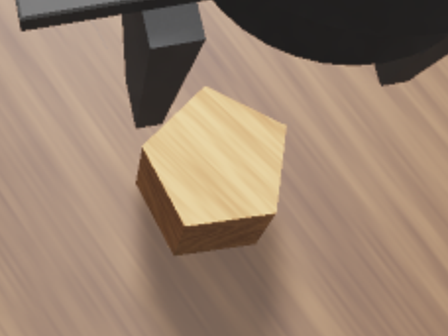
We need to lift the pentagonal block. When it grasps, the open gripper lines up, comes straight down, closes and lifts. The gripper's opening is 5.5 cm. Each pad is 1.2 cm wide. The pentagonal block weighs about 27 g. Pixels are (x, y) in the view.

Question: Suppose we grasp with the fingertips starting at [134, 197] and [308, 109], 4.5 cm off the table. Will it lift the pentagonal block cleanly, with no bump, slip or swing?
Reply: No
